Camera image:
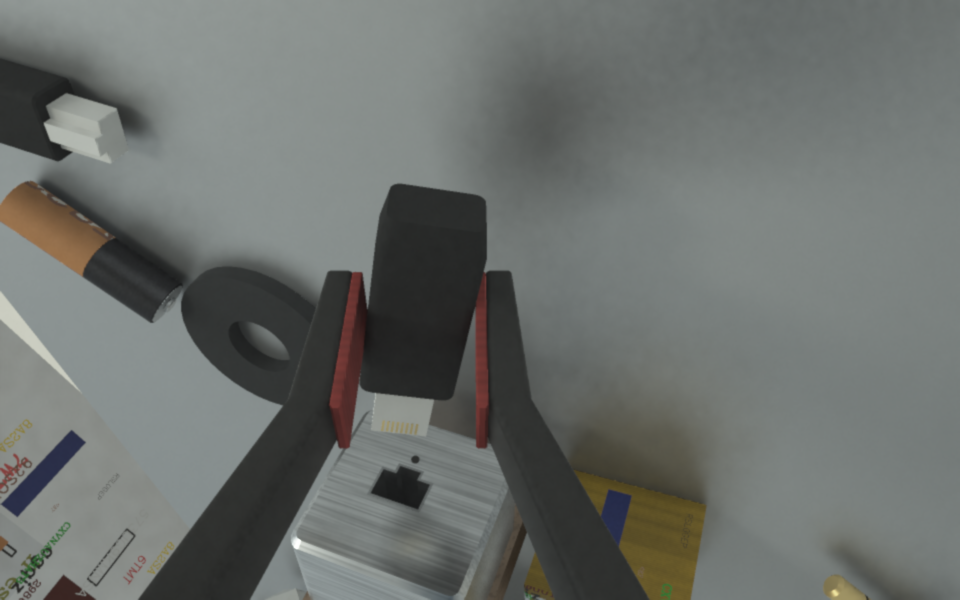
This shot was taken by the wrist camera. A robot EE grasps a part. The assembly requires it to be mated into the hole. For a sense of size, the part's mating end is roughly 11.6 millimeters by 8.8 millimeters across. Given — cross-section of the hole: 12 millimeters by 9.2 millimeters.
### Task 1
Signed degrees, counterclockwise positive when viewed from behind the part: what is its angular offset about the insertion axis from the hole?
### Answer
+21

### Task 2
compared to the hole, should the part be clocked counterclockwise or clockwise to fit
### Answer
clockwise

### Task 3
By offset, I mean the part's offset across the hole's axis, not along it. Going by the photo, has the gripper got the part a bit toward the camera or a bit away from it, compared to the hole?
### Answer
A bit away from the camera, 2.4 mm.

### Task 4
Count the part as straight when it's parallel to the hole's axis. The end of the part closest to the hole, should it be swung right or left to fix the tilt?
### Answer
It should be swung right.

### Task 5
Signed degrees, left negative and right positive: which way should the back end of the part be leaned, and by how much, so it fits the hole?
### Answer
-10°
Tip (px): (399, 421)
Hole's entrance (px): (400, 488)
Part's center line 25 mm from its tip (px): (414, 340)
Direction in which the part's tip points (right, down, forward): [-0.17, 0.73, 0.66]
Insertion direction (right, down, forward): [0.00, 0.72, 0.69]
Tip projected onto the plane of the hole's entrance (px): (405, 479)
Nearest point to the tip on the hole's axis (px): (393, 431)
